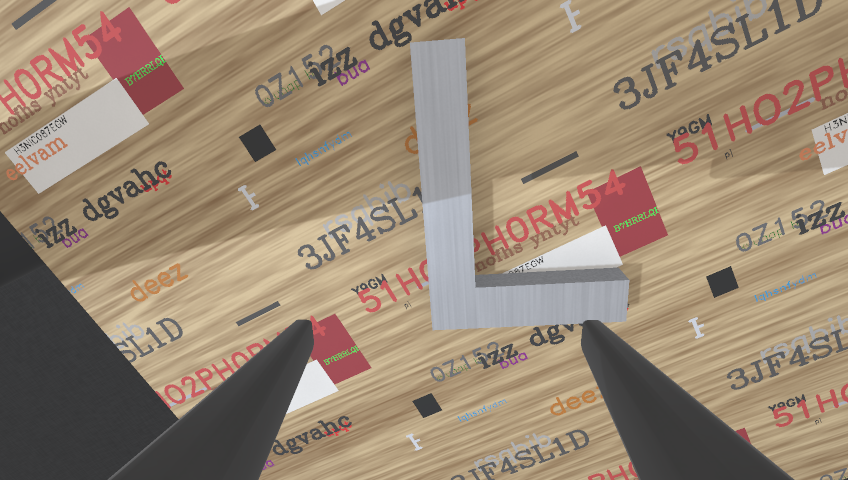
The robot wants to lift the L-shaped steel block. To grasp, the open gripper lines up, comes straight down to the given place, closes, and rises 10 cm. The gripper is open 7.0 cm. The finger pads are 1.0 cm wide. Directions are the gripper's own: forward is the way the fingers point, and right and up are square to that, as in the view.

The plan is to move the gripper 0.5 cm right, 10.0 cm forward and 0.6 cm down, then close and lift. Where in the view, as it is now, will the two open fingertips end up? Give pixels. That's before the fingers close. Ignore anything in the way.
(379, 231) and (531, 230)

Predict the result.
It's held firmly, and lifts cleanly.

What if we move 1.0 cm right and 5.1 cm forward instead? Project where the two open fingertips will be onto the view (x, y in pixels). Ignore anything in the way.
(376, 259) and (572, 258)

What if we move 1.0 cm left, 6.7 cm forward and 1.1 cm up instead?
(328, 216) and (510, 214)

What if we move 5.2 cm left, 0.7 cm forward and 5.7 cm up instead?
(82, 109) and (370, 104)

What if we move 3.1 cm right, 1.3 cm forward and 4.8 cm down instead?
(434, 444) and (657, 447)

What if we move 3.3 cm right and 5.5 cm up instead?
(434, 117) and (759, 111)

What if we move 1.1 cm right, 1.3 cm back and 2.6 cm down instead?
(352, 446) and (629, 450)
